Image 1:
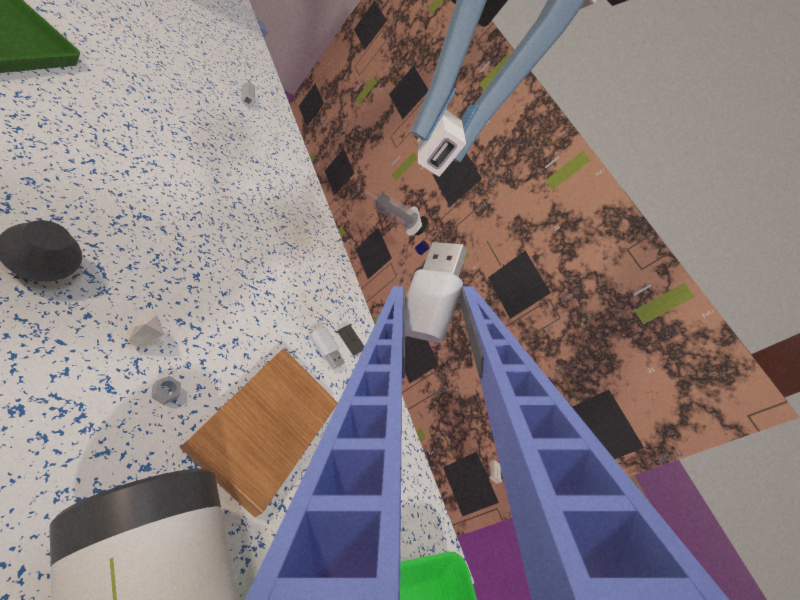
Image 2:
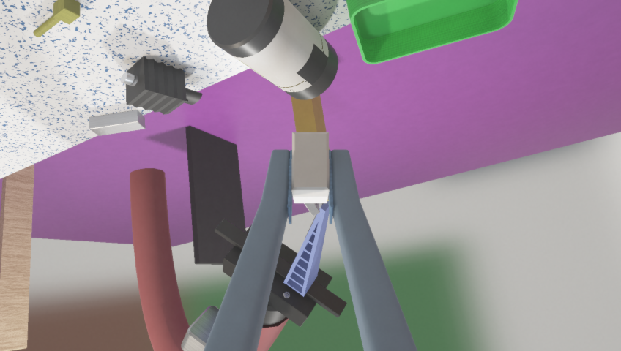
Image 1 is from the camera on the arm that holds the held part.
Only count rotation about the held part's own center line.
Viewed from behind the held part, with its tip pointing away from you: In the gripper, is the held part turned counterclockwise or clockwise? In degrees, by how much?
counterclockwise, 28°
